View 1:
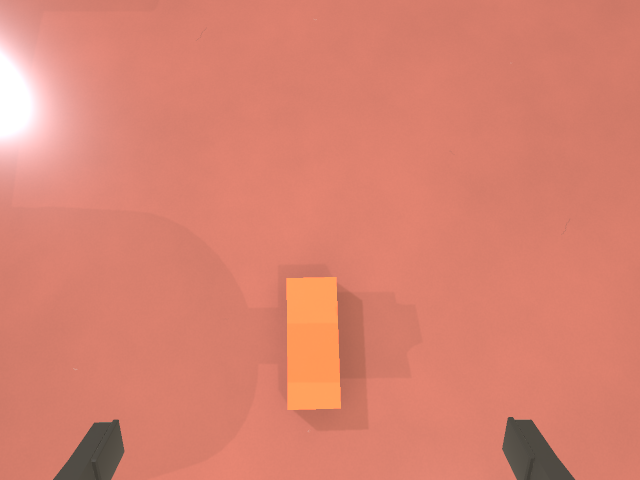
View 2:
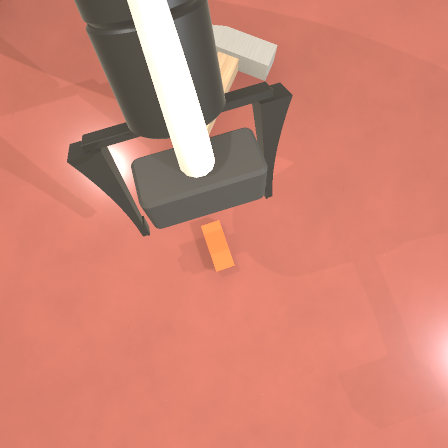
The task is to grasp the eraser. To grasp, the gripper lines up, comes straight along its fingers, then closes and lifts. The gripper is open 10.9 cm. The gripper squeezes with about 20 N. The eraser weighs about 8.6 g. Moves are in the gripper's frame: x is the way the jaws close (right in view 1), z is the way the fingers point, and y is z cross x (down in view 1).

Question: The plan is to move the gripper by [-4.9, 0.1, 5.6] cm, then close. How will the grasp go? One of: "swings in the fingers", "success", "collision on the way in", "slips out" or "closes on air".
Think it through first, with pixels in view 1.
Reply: Open fingertips: [51, 332] and [327, 331]
Their height above the table: 0.6 cm
Way in: a finger hits the eraser at [330, 356].
Answer: collision on the way in
